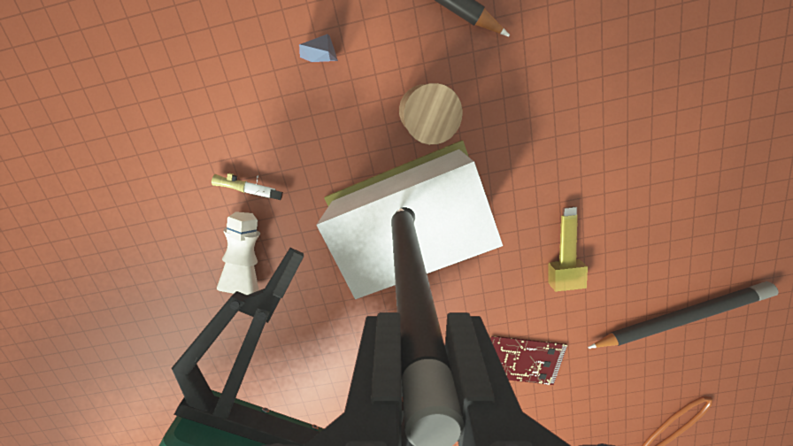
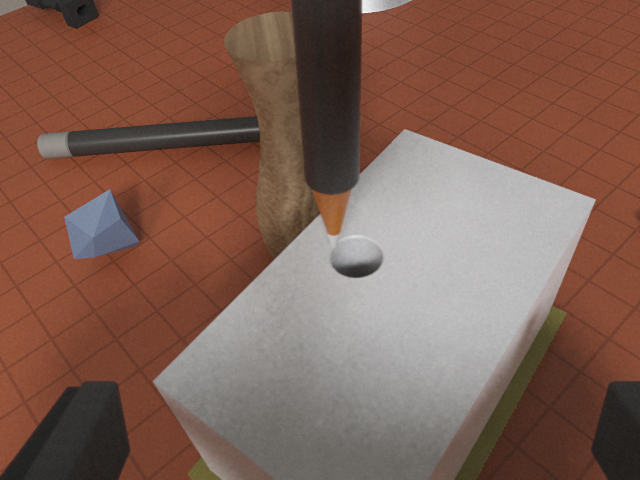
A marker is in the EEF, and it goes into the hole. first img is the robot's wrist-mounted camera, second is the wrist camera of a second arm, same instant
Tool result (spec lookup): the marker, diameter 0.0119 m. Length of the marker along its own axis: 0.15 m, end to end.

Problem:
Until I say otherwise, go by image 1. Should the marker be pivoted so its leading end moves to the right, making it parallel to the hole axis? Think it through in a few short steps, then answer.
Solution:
Leading end at [400, 208]
50 mm back along its center line: [405, 240]
If it were straight, that would be at [400, 240]
The difference has a component of 4.8 px to the right
At about 2.15 px/mm, that's 4.8 / 2.15 = 2.2 mm
Its tail end leans asin(2.2 / 50) = 3° that way, so its leading end points to the left
=> Yes

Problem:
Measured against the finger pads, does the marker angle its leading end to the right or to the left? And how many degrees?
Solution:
Left, 2°

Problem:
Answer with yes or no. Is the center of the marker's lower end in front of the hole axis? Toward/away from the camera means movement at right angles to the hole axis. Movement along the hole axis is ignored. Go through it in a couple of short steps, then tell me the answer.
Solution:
Image 1: leading end at [400, 208], hole at [405, 217]
Image 2: leading end at [334, 246], hole at [356, 256]
Let g be the gap along the axis, d the offset away from image 1's camera, and s the offset to the right in image 1
s ≈ -2.8 mm
In image 1 it looks -5.4 mm out along the axis: 0.32 g + 0.95 d + 0.02 s = -5.4
In image 2 it looks 2.6 mm out along the axis: 0.64 g - 0.65 d + 0.41 s = 2.6
Solving: g = 0.1 mm, d = -5.7 mm
=> Yes

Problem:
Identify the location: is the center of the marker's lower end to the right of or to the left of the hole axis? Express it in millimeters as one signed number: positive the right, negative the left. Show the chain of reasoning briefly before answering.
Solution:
Leading end at [400, 208], hole at [405, 217]
Gap along the axis ≈ 0.2 mm
Pushed straight in, it lands at [400, 208]
Its miss has a component of 4.6 px to the left
Scale that way ≈ 1.66 px/mm
Offset = 4.6 / 1.66 = 2.8 mm
=> -2.8

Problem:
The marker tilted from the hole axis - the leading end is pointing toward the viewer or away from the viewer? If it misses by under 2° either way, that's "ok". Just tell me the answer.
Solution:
ok

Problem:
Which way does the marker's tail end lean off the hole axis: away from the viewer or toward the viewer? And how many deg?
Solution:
0°
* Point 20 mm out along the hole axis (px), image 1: [405, 228]
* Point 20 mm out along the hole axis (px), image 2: [353, 196]
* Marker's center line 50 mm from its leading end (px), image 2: [328, 61]
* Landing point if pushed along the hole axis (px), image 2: [334, 246]

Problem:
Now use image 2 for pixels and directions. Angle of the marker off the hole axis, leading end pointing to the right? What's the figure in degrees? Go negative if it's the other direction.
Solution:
-2
